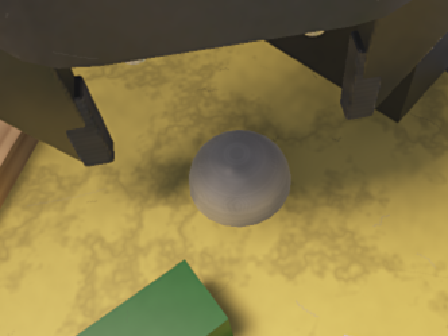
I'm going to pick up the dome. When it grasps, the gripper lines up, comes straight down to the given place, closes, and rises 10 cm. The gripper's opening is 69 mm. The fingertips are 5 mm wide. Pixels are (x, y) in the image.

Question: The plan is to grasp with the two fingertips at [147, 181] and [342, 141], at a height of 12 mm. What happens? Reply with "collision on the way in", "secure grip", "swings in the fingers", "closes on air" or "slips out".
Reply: slips out
